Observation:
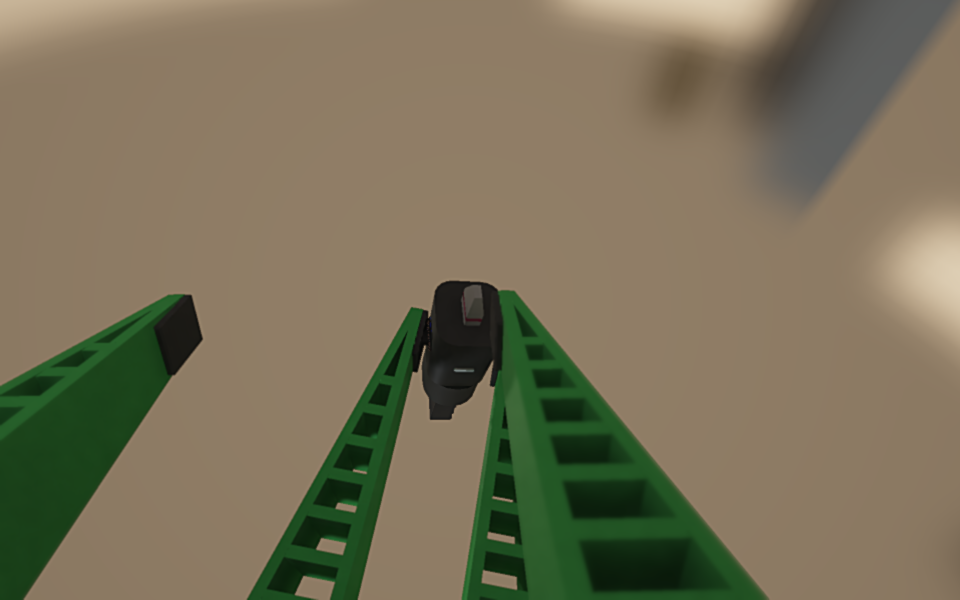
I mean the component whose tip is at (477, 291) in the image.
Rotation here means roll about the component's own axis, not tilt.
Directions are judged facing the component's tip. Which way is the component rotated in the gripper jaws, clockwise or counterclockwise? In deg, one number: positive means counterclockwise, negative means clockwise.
14
